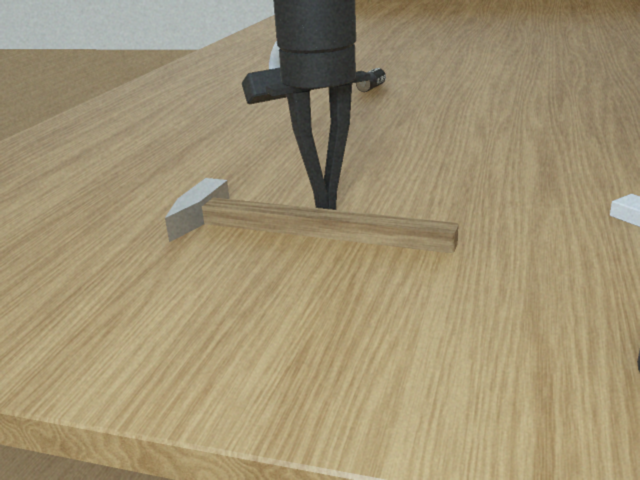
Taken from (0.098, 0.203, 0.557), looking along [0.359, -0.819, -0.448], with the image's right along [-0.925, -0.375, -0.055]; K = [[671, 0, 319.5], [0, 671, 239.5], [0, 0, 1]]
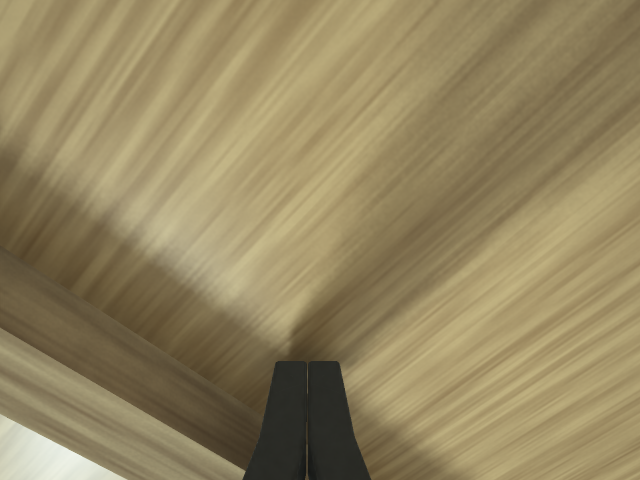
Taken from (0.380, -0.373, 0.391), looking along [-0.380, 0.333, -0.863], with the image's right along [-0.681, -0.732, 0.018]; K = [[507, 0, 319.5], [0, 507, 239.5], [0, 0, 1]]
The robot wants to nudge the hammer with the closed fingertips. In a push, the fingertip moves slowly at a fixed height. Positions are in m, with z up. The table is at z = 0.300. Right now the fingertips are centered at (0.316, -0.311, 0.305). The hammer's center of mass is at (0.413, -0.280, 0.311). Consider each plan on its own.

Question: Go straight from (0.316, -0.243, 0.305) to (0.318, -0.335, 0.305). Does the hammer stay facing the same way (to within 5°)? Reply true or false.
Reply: false

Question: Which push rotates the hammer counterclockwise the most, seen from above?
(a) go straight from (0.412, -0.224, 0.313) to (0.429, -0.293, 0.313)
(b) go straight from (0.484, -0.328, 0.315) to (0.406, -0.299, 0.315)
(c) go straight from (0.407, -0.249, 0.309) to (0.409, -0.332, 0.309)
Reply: (c)

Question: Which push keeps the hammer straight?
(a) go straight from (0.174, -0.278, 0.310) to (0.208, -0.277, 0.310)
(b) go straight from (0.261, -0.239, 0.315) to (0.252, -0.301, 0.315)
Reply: (a)

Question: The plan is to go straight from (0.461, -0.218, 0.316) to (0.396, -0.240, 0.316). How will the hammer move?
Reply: It slides, and turns counterclockwise by about 35° (seen from above).

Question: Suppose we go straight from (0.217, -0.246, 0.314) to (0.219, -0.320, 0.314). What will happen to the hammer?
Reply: It slides, and turns counterclockwise by about 15° (seen from above).

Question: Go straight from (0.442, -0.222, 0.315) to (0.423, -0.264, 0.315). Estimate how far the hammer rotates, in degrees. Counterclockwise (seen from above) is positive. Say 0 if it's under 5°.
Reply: 21
